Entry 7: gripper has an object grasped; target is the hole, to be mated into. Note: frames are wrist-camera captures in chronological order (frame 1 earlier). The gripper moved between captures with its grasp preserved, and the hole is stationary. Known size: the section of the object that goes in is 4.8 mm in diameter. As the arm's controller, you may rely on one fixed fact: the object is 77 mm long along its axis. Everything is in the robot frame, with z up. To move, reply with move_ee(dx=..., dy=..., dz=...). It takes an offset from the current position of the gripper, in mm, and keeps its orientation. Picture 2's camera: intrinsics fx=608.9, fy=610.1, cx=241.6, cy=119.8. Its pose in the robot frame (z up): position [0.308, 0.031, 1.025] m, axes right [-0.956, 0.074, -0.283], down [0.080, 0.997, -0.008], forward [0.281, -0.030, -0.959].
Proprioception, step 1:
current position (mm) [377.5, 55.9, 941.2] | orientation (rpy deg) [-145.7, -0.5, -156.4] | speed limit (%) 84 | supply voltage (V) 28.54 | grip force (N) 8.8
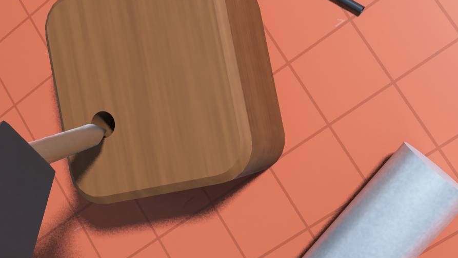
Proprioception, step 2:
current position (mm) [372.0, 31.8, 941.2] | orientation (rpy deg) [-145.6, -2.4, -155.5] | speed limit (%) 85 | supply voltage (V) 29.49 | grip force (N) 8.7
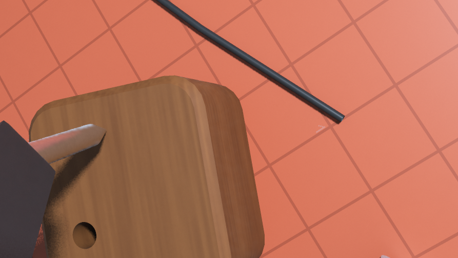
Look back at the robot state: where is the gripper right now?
[372.0, 31.8, 941.2]
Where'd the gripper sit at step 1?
[377.5, 55.9, 941.2]
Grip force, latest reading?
8.7 N
